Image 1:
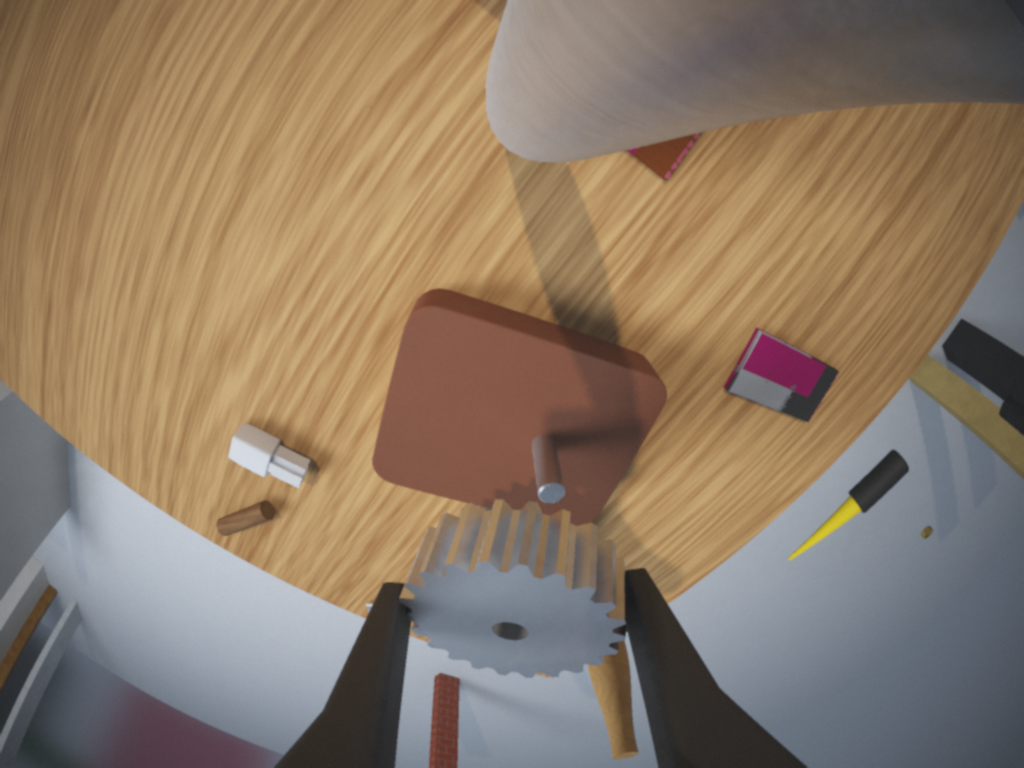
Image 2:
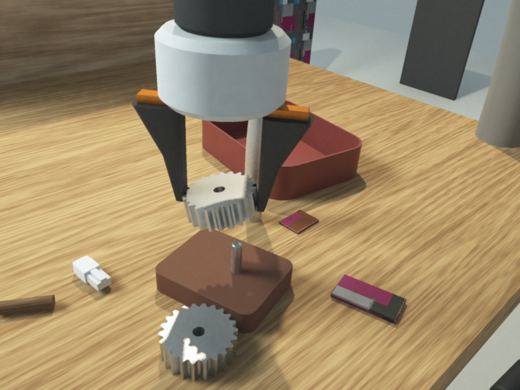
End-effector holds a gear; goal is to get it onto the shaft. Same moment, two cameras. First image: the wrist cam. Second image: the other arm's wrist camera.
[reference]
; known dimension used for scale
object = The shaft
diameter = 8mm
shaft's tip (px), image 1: (551, 494)
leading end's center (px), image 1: (520, 573)
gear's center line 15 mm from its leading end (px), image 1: (511, 623)
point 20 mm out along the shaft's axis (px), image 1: (559, 545)
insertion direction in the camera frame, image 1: [-0.04, -0.47, 0.88]
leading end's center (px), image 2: (223, 210)
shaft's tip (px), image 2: (237, 243)
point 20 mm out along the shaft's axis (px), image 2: (238, 221)
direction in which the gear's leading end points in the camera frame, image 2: [0.13, 0.85, 0.51]
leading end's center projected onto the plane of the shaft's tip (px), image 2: (223, 242)
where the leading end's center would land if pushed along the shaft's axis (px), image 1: (515, 498)
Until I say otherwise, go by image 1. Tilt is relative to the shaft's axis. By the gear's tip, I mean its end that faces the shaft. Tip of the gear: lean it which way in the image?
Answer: Left
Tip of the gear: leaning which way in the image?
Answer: Right
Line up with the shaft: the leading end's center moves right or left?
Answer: right
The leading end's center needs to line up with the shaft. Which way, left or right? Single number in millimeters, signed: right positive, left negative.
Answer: 11
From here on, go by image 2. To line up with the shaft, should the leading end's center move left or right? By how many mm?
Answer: right, 10 mm
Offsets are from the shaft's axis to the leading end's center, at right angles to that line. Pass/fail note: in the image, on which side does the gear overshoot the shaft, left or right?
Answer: Left
